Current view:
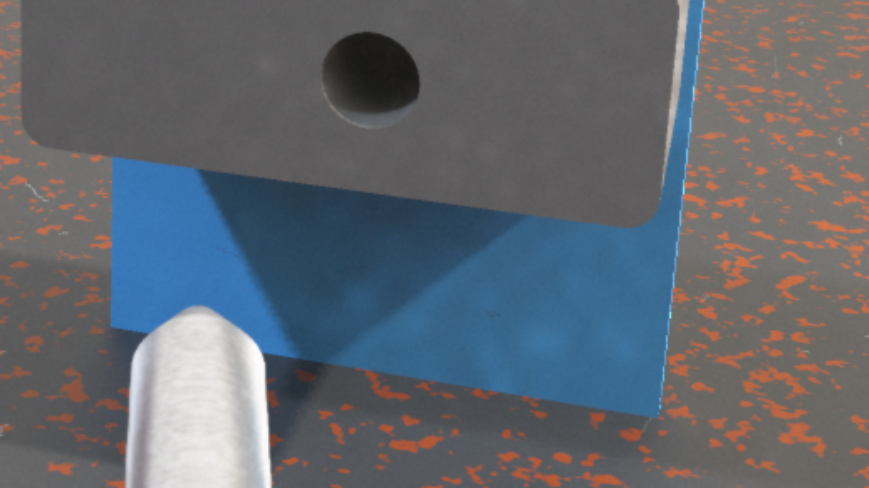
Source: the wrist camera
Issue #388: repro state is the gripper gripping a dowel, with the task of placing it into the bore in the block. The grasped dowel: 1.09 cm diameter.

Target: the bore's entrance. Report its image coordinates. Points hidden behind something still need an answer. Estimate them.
(369, 80)
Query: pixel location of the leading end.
(197, 325)
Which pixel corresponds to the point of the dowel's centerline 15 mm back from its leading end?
(197, 439)
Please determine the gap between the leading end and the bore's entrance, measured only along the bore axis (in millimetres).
66.1 mm
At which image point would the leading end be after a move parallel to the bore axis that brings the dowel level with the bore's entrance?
(365, 85)
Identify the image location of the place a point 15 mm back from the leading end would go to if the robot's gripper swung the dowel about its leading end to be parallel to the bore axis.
(139, 408)
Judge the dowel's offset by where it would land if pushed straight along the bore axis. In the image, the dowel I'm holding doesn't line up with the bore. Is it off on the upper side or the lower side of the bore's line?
lower
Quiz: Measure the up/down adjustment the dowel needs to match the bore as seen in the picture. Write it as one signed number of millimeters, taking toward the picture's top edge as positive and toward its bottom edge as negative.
+0.6 mm
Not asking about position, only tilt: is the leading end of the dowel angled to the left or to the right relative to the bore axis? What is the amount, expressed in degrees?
left, 17°
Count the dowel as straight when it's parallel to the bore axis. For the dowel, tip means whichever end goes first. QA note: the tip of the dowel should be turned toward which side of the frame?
Right
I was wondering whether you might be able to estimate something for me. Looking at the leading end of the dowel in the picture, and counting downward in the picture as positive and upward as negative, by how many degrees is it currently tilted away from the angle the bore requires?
-9°
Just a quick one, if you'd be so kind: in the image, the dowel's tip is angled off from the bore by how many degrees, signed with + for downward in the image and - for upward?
-9°
